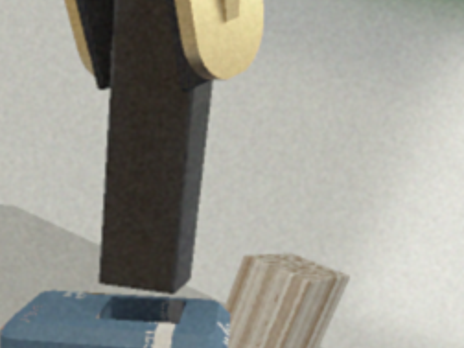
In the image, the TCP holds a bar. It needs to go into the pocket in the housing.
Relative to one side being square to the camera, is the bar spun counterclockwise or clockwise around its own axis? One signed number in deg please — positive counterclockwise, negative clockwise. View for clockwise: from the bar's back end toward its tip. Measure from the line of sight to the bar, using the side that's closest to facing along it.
-15

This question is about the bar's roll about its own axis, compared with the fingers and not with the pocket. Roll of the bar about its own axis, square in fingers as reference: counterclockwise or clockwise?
Counterclockwise

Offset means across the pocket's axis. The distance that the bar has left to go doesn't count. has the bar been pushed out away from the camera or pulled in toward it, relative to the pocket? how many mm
pushed out away from the camera, 2.3 mm

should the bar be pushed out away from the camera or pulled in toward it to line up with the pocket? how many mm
pulled in toward the camera, 2.3 mm

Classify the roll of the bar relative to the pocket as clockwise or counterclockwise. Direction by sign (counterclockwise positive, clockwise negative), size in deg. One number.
-8

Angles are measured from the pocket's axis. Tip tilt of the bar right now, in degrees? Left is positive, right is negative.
+3°

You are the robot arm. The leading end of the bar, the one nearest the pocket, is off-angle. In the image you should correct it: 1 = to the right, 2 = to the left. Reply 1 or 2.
1
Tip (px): (146, 280)
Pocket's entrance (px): (142, 309)
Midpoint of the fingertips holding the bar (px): (170, 76)
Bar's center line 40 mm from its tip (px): (165, 54)
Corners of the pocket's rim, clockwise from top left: (111, 296), (186, 300), (179, 324), (94, 318)
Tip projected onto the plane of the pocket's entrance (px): (145, 306)
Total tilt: 3°
